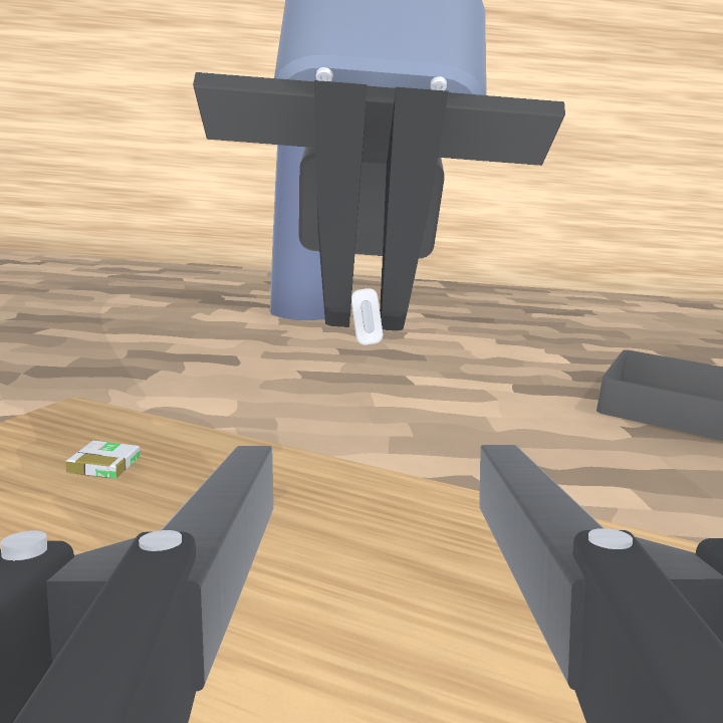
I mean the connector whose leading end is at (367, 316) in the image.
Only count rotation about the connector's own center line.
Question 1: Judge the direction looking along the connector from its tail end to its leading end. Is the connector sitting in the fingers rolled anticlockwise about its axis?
no
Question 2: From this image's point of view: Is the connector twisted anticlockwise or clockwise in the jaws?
anticlockwise
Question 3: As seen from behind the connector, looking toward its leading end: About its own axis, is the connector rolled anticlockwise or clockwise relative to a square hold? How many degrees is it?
clockwise, 12°
